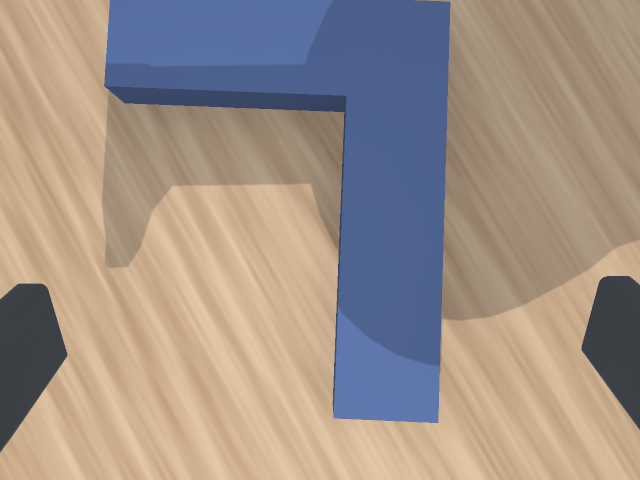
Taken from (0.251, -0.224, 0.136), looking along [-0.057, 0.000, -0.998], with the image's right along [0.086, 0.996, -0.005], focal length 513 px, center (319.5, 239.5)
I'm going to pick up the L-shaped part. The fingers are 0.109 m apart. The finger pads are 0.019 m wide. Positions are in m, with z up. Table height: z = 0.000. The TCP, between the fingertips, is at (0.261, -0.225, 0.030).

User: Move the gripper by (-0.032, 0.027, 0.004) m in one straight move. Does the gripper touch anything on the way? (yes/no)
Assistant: no

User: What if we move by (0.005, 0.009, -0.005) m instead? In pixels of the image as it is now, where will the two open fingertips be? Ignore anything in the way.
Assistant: (113, 342) and (623, 336)
